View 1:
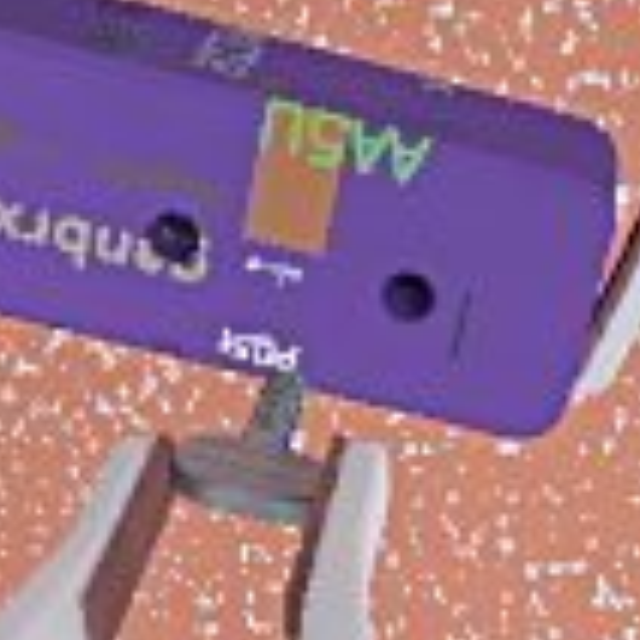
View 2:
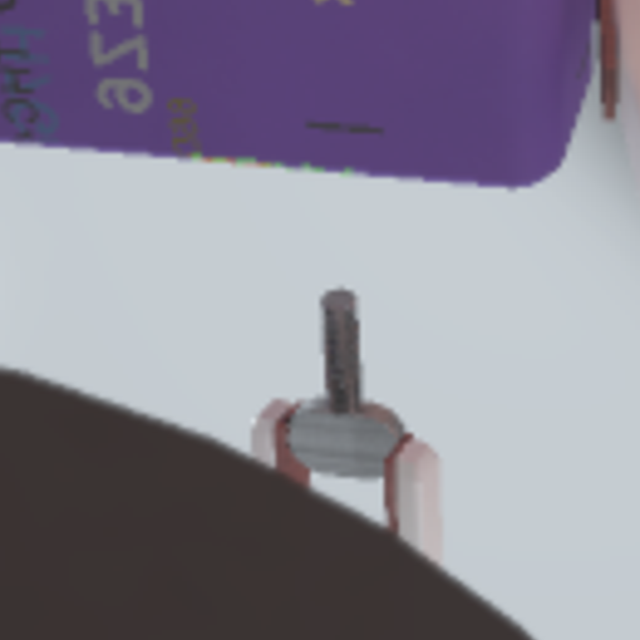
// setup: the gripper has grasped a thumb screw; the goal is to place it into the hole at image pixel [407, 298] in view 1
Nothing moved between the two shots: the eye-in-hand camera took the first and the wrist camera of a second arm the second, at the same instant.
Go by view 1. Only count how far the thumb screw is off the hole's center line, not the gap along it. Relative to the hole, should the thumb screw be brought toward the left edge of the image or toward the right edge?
It should be brought toward the right edge.

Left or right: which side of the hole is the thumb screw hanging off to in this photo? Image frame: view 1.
left

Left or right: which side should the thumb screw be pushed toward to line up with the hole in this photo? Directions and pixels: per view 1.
right
